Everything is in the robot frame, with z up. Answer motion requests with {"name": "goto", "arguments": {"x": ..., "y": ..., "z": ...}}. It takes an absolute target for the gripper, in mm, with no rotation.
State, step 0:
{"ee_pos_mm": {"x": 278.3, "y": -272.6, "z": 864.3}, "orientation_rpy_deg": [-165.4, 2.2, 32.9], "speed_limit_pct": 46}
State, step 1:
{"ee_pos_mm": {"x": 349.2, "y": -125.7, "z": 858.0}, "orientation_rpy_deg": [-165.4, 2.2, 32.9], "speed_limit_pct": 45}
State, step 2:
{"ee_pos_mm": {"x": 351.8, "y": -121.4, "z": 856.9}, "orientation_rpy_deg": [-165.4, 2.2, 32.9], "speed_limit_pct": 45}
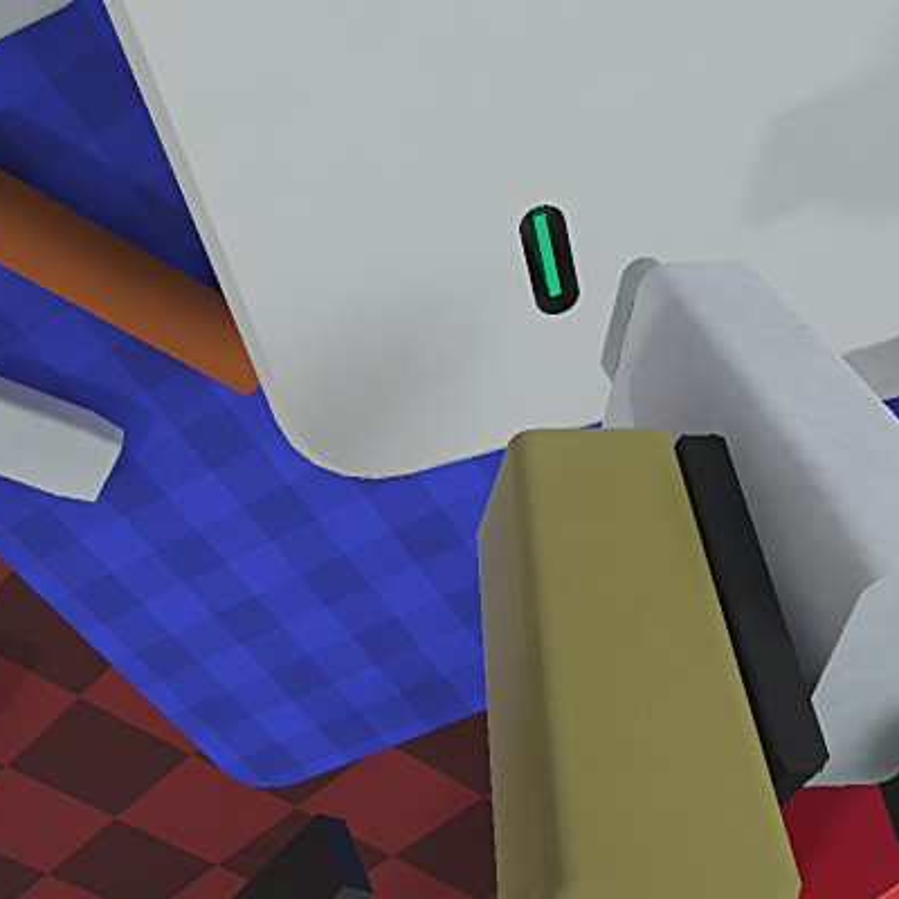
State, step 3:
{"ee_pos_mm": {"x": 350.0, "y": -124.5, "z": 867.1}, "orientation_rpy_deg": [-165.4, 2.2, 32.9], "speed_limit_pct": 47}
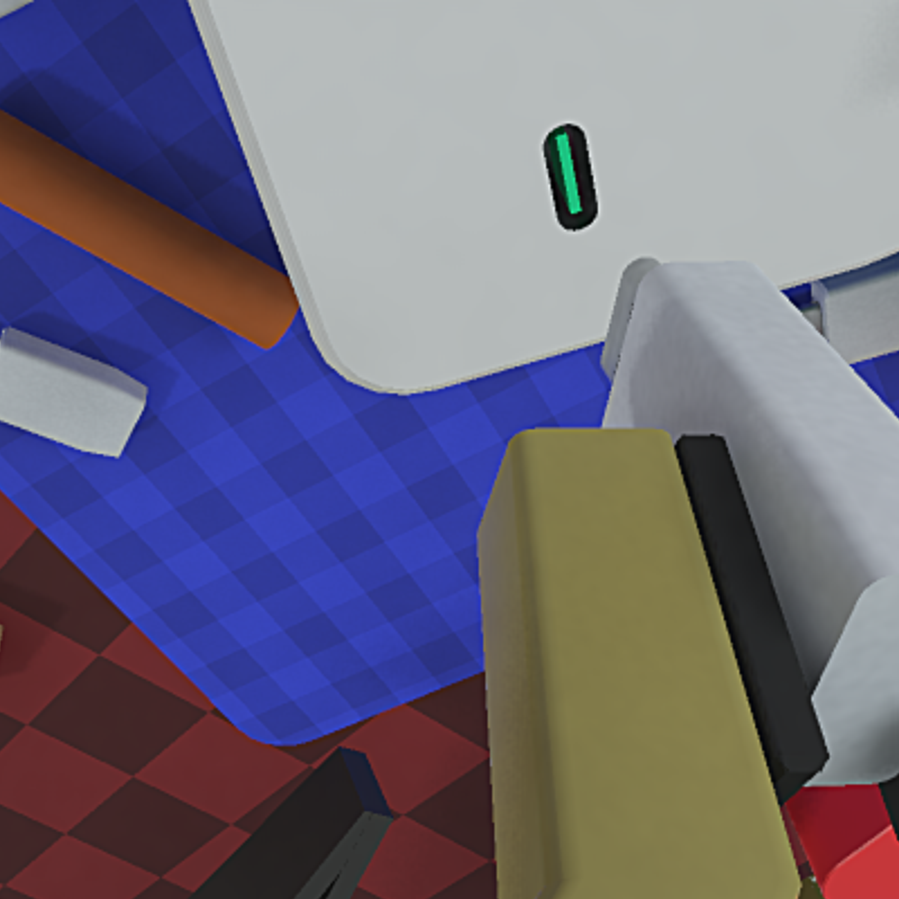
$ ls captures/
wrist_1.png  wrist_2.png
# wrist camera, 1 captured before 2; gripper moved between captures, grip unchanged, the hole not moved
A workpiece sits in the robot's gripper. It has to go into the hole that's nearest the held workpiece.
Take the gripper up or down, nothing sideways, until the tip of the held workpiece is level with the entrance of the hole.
{"name": "goto", "arguments": {"x": 350.0, "y": -124.5, "z": 846.3}}

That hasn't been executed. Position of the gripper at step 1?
{"x": 349.2, "y": -125.7, "z": 858.0}

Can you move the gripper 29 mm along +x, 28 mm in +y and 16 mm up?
{"name": "goto", "arguments": {"x": 379.0, "y": -96.5, "z": 883.1}}
